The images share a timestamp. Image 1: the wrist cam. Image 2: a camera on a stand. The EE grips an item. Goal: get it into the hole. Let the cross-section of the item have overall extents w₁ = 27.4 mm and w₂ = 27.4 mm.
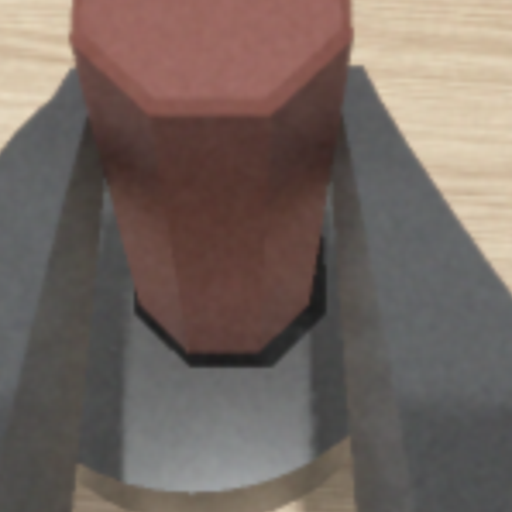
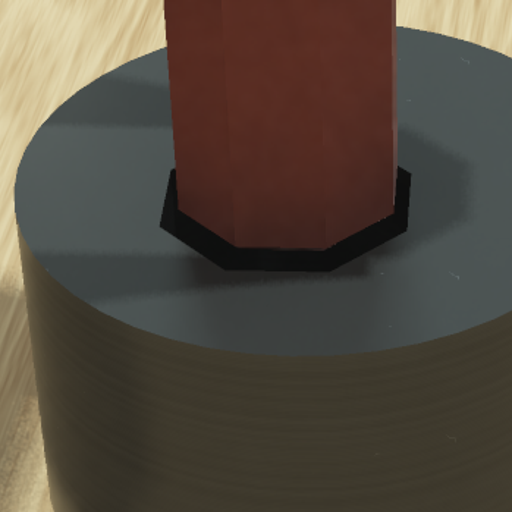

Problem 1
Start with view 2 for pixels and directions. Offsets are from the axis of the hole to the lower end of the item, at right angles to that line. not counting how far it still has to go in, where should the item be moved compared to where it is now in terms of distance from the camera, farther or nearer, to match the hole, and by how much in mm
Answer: nearer, 1 mm

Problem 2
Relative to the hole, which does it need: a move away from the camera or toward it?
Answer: toward

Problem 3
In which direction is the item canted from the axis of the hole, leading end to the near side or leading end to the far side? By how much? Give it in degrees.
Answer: 0 degrees
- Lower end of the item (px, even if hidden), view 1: [224, 273]
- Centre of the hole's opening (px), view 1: [230, 275]
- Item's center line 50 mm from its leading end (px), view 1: [218, 151]
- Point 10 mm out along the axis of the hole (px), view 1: [229, 255]
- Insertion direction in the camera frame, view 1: [0.00, 0.44, 0.90]
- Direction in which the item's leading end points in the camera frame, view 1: [0.00, 0.44, 0.90]
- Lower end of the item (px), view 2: [289, 194]
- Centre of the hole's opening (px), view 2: [286, 199]
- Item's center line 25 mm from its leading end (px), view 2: [282, 24]
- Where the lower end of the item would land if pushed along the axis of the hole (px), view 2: [289, 195]
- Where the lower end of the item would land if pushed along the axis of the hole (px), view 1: [224, 273]
